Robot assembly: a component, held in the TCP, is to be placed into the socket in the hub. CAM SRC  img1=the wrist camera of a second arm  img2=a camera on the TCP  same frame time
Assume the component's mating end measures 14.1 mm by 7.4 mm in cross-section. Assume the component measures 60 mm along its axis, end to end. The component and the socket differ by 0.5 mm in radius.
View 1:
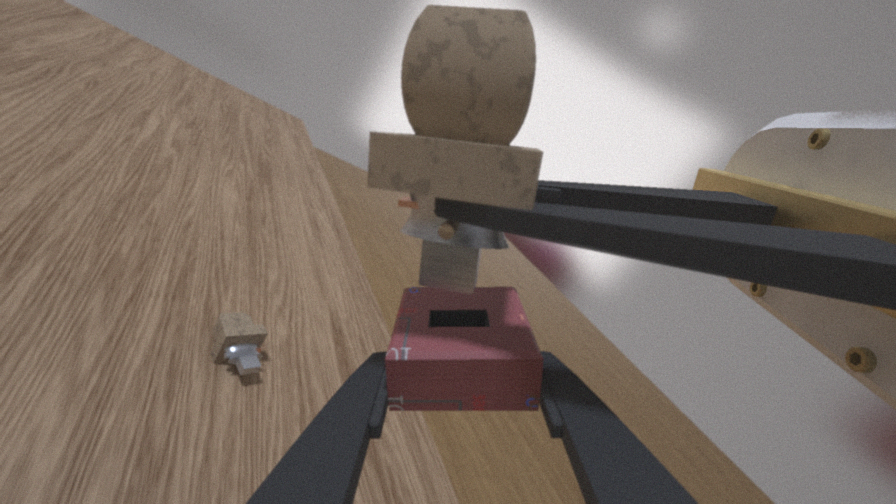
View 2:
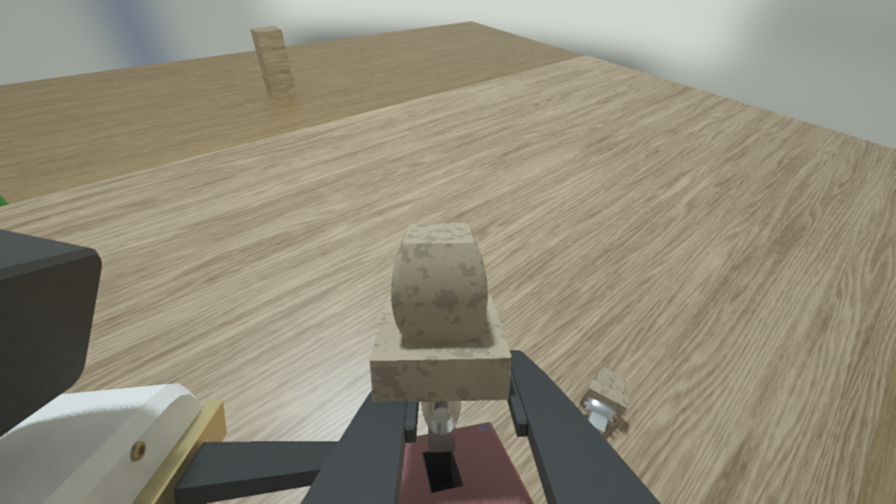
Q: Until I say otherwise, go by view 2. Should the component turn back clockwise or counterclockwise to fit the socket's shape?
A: counterclockwise
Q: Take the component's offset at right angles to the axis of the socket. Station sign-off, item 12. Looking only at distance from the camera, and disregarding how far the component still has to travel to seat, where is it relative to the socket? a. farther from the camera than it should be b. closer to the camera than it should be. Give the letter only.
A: a
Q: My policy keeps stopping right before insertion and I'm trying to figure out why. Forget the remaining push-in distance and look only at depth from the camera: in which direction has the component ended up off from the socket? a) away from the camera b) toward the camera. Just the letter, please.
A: a
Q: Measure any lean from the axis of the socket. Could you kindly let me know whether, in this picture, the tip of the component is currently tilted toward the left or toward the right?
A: The tip is tilted toward the left.
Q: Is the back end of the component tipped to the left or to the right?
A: right
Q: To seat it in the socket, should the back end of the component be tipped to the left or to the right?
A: left
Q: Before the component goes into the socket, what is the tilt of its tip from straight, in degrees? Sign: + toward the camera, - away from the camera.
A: -6°
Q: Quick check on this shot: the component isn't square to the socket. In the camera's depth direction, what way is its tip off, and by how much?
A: Away from the camera, 6°
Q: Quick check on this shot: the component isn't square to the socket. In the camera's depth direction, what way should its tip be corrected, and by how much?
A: Toward the camera, 6°
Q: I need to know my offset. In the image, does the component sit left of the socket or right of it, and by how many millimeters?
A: Right of it, 0.8 mm
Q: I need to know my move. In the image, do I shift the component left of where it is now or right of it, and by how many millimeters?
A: Left of it, 0.8 mm
